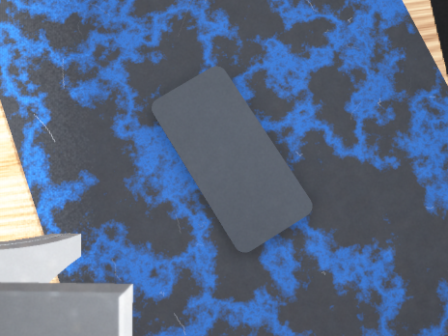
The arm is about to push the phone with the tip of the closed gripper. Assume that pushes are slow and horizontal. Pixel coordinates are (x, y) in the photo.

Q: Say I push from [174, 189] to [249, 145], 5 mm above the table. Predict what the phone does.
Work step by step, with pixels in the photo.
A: In the photo, it goes mostly right.
The center of mass is at [230, 156].
The push's line passes through the center of mass.
Pushing right, through the center of mass, slides it with almost no turn.
Answer: It slides along with almost no turn.
